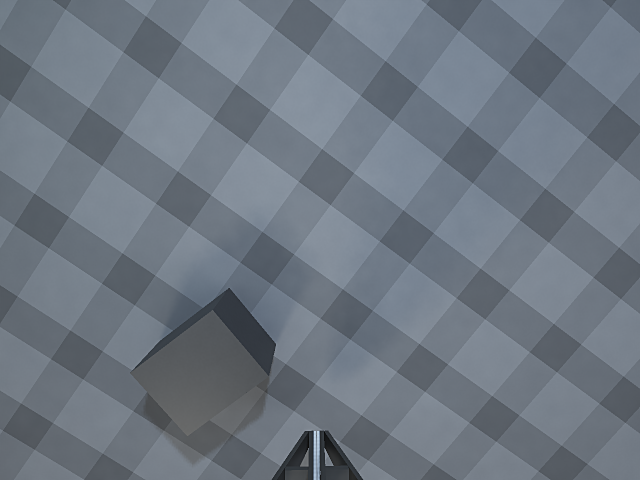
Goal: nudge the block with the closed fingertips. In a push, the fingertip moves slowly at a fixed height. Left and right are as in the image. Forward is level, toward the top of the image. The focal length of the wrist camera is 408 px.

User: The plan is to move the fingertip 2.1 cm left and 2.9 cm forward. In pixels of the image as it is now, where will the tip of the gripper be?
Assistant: (251, 356)

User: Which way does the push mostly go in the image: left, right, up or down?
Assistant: up

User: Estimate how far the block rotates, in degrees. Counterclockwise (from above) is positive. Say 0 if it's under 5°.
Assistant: 24

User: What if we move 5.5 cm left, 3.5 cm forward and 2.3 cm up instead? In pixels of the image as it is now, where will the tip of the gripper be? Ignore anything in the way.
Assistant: (111, 377)

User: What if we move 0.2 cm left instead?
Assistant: (309, 438)
